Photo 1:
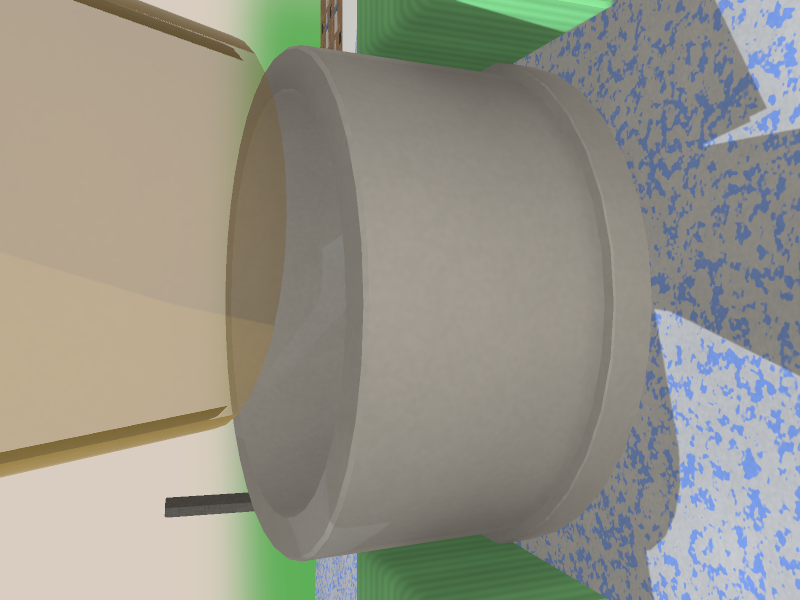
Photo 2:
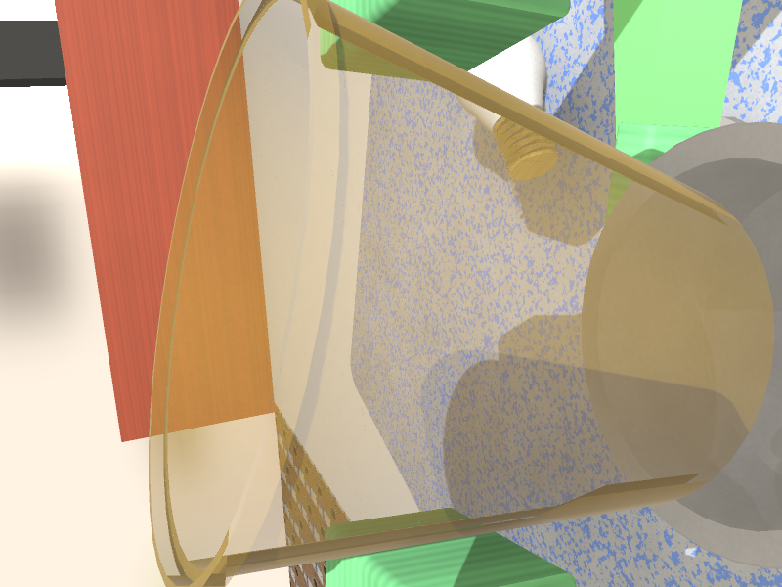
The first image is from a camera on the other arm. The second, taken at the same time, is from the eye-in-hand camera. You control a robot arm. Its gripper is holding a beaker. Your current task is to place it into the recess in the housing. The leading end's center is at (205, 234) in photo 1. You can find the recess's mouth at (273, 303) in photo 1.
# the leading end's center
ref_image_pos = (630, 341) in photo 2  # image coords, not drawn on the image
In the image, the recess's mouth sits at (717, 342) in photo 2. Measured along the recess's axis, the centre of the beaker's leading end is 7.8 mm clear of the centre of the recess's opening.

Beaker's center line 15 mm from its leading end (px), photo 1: (71, 226)
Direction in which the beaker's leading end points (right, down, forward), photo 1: [0.83, 0.01, 0.56]
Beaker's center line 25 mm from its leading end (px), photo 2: (488, 318)
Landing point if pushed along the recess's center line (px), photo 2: (671, 339)
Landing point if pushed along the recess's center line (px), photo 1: (268, 237)

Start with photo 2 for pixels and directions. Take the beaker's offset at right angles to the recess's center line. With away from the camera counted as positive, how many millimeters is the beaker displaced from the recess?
9 mm

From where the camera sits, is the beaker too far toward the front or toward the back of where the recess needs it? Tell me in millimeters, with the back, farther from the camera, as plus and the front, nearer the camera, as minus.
+9 mm

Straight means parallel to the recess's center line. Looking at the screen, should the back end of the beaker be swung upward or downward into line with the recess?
downward

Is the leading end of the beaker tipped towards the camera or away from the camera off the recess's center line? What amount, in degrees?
2° away

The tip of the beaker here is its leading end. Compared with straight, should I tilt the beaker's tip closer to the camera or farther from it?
Closer to the camera.

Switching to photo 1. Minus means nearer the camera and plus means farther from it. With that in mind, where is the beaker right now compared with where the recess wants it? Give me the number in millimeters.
+3 mm
